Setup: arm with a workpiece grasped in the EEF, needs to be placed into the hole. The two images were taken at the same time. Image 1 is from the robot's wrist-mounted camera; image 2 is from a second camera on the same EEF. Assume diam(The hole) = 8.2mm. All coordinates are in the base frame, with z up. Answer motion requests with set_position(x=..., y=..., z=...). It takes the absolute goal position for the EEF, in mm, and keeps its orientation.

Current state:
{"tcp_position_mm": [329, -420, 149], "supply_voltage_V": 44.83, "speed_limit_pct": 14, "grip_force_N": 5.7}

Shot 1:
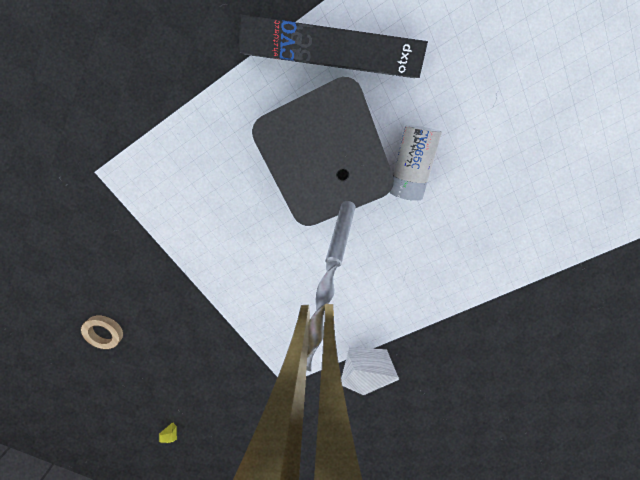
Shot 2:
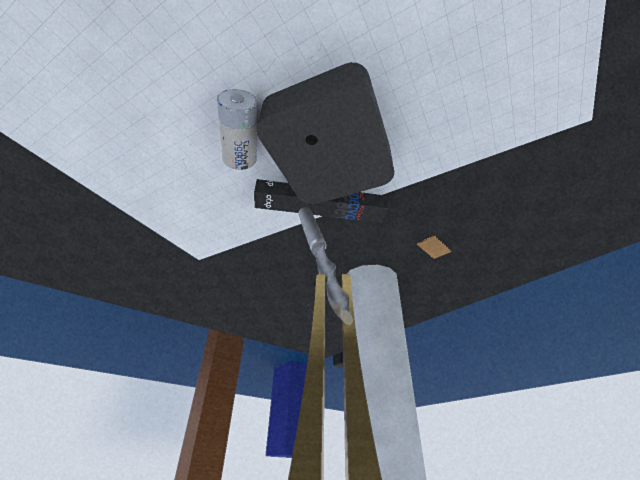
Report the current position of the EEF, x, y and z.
[329, -420, 149]
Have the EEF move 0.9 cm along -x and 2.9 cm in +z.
set_position(x=320, y=-420, z=178)
